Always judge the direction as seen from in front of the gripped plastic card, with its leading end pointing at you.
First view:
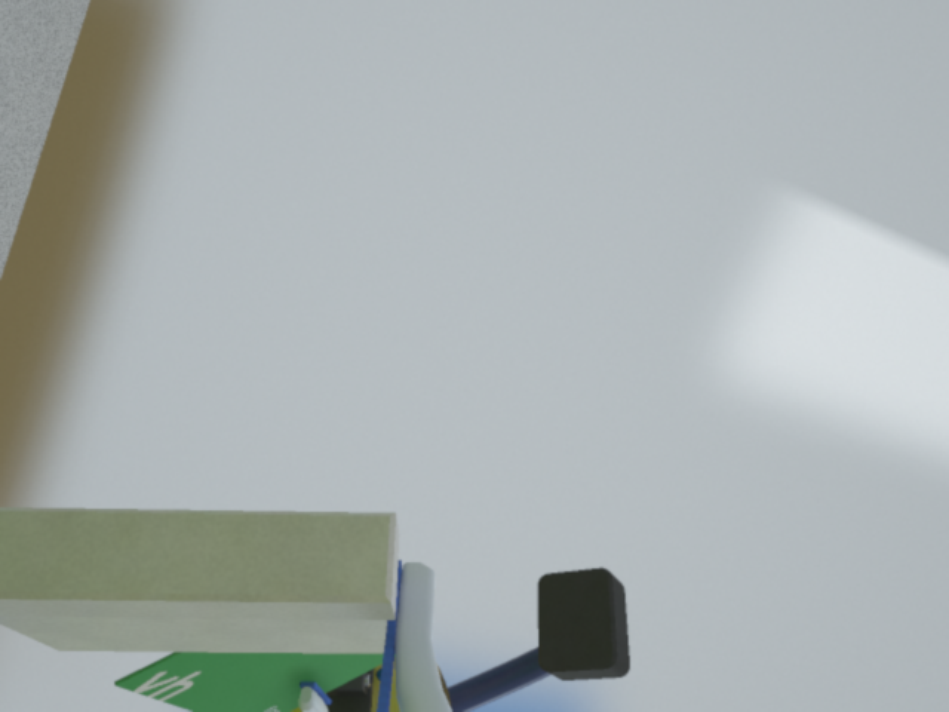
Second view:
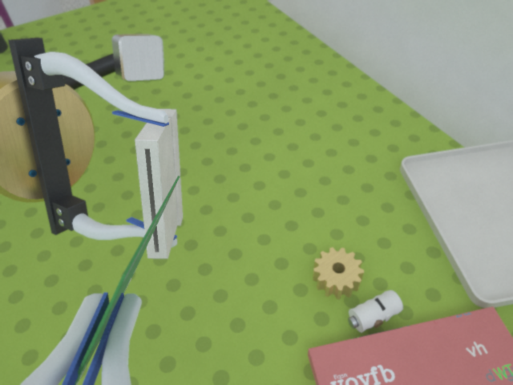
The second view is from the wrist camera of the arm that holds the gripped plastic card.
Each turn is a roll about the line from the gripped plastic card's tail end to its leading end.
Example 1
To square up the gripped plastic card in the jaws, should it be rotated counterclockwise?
no

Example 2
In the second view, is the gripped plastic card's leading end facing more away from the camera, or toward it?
away
